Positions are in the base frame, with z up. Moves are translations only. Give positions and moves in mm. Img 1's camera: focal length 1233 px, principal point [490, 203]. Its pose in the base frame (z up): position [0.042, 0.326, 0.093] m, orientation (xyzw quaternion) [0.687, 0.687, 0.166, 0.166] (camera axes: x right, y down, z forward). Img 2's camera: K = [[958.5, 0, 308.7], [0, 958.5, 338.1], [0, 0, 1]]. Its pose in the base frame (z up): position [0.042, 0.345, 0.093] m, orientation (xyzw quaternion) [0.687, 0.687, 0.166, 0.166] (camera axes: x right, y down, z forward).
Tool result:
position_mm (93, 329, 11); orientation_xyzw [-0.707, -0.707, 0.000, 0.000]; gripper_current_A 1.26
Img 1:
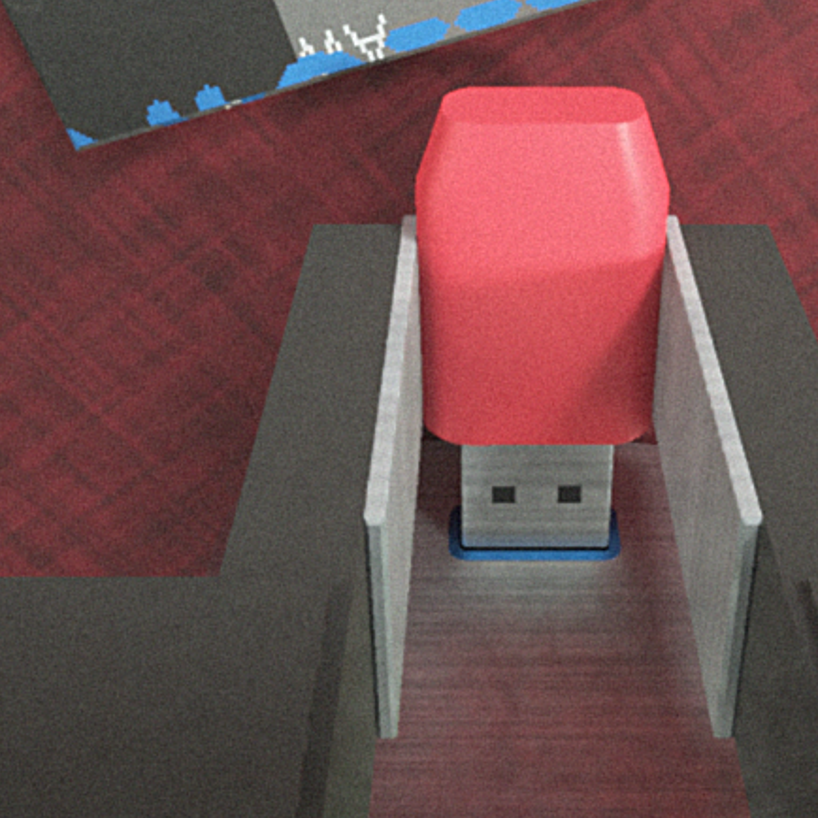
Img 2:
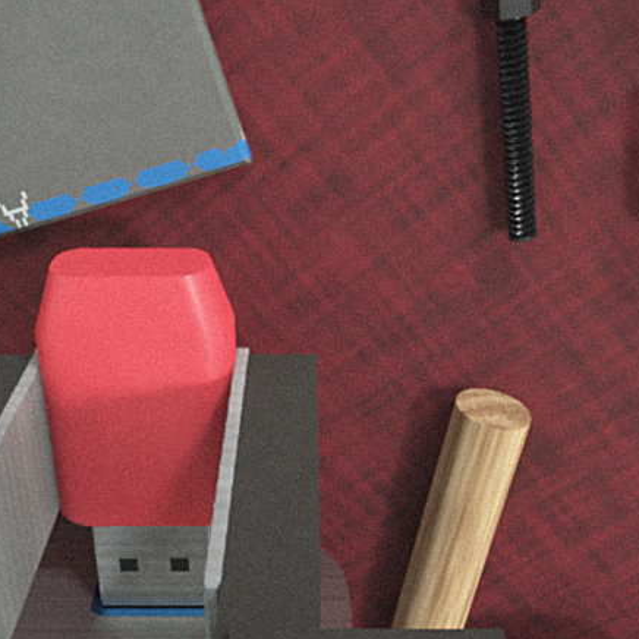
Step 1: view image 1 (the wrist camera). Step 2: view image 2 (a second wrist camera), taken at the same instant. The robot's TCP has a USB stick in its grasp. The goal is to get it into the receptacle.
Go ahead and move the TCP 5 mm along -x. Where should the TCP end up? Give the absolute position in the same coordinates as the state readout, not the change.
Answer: (88, 329, 11)
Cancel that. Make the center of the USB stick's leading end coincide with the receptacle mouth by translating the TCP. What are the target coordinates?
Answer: (93, 329, 11)
